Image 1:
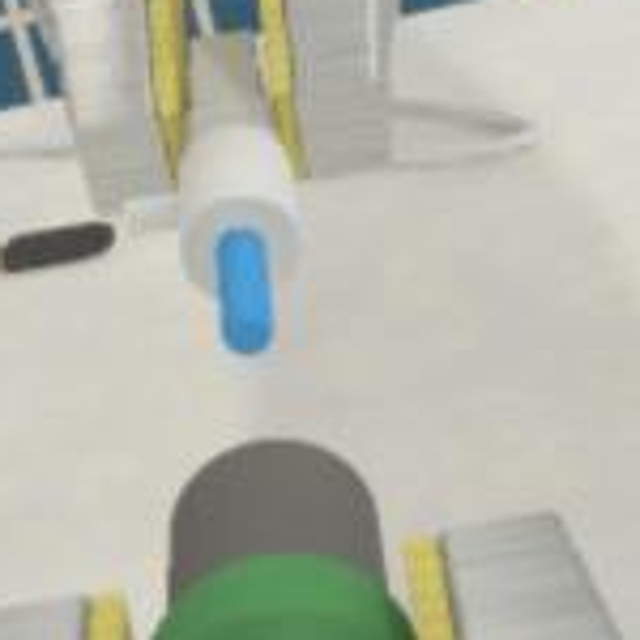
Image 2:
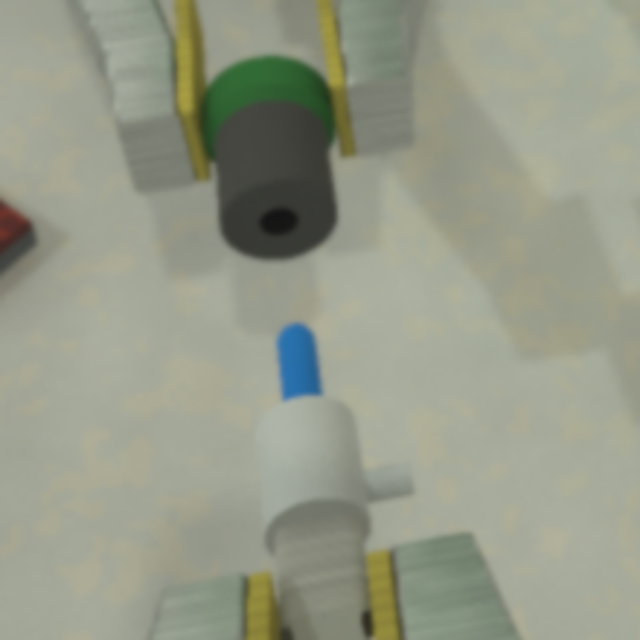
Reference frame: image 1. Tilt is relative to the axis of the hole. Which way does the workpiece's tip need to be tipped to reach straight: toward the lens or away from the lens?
Toward the lens, by 4°.
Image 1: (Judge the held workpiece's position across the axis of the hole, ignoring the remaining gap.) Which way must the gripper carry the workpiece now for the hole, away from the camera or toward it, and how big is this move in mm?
Away from the camera, 3.7 mm.
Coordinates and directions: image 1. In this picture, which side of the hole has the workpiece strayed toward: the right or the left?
It has strayed toward the left.
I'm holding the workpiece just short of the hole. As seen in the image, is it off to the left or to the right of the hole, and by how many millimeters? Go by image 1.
To the left, 1.2 mm
